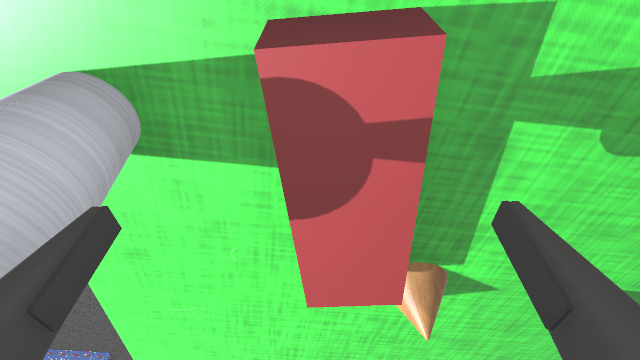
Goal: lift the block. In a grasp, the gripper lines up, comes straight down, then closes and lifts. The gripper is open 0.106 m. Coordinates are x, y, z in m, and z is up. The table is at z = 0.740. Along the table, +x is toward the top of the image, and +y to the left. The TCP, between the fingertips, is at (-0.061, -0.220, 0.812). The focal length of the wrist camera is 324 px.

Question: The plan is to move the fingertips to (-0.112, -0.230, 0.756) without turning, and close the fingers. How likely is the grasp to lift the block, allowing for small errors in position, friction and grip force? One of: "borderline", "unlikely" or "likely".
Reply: likely

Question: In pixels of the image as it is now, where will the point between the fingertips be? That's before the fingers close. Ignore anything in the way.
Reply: (331, 202)

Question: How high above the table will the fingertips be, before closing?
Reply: 0.016 m

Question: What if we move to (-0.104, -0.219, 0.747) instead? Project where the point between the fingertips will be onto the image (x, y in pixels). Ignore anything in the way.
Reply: (308, 178)
